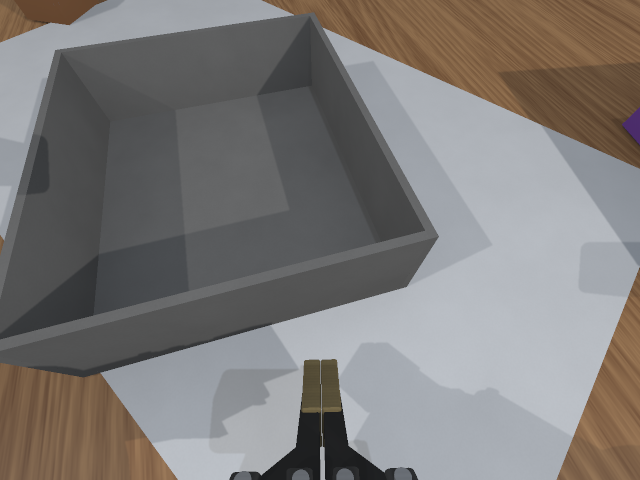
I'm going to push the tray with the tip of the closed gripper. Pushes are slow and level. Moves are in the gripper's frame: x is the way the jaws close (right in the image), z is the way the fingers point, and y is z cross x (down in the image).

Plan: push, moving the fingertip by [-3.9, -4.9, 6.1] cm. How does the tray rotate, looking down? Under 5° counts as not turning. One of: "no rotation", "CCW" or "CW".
no rotation
